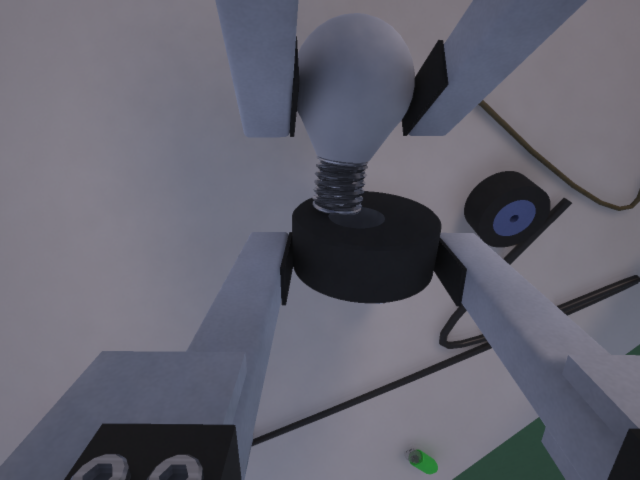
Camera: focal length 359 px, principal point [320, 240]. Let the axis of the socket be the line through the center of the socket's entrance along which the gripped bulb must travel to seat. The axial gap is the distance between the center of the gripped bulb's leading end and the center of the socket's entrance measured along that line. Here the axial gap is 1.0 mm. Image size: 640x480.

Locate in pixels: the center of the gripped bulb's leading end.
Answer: [336, 207]
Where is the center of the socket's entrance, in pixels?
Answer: [356, 216]
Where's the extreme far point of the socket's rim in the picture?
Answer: [356, 206]
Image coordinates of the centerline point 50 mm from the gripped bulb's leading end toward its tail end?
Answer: [358, 39]
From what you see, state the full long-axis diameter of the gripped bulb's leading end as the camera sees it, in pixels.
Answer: 46 px
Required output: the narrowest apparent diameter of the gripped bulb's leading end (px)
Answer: 14 px
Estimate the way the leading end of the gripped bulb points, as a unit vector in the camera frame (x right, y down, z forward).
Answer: [-0.10, 0.91, 0.39]
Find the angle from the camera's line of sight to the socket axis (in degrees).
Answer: 67.3°
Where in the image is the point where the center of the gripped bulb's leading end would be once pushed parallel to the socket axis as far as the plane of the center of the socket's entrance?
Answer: [336, 210]
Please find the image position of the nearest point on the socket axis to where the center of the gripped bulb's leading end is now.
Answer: [356, 213]
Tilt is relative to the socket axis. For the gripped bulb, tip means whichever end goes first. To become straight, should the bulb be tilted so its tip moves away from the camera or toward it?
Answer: It should be tilted so its tip moves away from the camera.
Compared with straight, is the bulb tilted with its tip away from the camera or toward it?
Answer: It's tilted with its tip toward the camera.
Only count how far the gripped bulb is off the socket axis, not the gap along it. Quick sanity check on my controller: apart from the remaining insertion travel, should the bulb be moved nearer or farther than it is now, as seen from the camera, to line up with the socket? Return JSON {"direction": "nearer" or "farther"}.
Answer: {"direction": "nearer"}
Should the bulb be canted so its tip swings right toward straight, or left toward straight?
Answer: Right
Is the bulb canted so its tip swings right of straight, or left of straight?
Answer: Left
